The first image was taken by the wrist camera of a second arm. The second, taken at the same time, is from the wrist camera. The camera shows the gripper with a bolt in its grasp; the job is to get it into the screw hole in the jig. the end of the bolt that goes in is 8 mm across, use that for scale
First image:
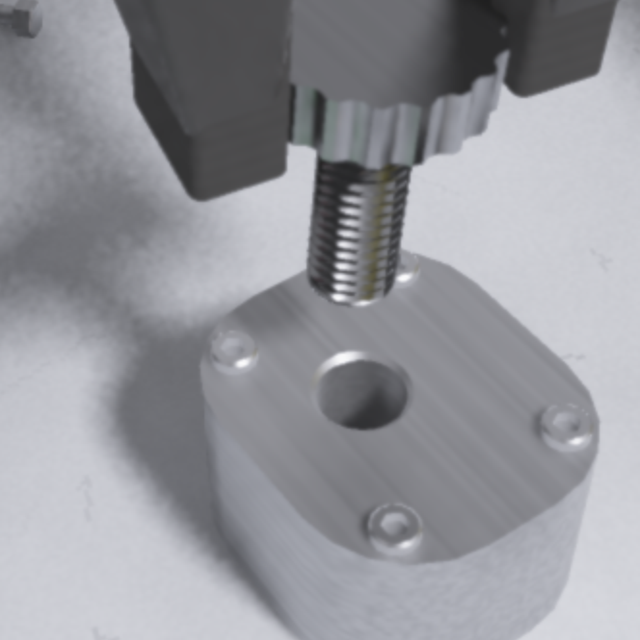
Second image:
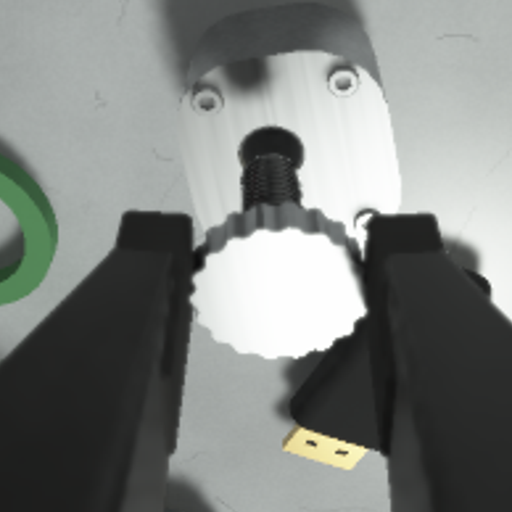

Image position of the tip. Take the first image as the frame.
(350,276)

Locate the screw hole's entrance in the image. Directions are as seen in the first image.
(361,390)

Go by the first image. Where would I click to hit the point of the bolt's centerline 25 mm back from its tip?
(377,45)

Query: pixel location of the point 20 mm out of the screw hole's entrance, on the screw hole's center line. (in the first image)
(368,234)

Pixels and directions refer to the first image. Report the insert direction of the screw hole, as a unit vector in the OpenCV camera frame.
[0.05, 0.67, 0.74]

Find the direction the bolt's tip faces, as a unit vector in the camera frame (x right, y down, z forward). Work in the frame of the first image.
[-0.01, 0.66, 0.75]

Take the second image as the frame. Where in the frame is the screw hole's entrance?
(271,154)

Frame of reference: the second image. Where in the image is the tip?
(270,177)

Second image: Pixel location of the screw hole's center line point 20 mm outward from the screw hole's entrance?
(269,224)

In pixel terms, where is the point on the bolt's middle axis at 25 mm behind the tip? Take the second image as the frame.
(279,287)

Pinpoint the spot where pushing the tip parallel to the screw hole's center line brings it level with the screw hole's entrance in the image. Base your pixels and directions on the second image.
(271,136)

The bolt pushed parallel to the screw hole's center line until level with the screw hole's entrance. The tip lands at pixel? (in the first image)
(347,368)

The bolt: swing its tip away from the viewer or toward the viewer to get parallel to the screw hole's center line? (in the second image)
Away

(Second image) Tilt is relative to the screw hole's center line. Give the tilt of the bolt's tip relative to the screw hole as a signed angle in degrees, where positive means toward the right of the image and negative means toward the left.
-3°

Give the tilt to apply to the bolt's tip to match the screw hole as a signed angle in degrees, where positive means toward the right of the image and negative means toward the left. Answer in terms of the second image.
+3°

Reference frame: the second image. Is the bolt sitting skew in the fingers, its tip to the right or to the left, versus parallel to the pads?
Left

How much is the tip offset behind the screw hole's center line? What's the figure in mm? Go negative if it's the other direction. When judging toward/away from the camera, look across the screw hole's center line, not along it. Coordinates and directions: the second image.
-3

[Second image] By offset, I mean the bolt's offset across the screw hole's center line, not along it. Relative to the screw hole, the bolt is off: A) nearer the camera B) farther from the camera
A

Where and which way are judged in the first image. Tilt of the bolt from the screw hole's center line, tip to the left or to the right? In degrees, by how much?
Left, 3 deg
